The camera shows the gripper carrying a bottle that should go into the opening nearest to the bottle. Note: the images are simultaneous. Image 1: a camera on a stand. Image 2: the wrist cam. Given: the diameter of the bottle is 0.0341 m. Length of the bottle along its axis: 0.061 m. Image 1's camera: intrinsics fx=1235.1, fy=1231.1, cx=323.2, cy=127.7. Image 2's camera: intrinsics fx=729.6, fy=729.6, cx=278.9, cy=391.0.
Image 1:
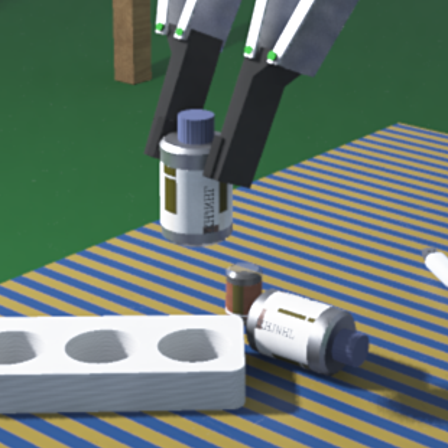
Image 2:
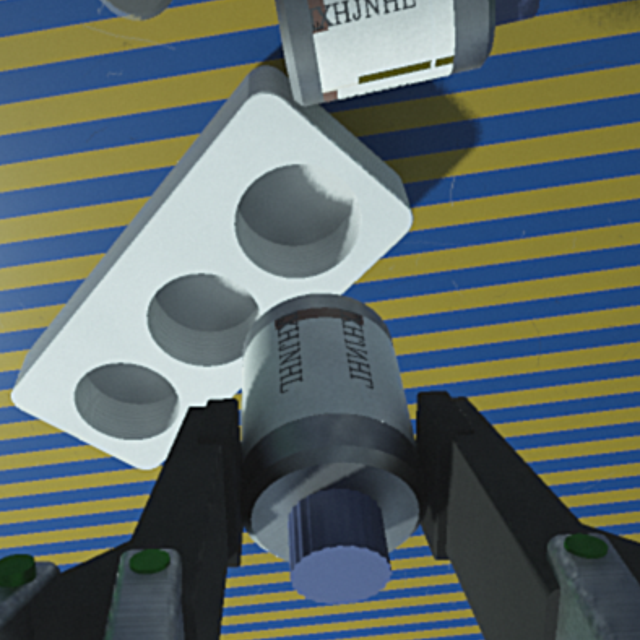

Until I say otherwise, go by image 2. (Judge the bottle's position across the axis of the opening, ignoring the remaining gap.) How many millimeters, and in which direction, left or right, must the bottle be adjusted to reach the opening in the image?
1.8 mm, left

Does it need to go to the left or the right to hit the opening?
left
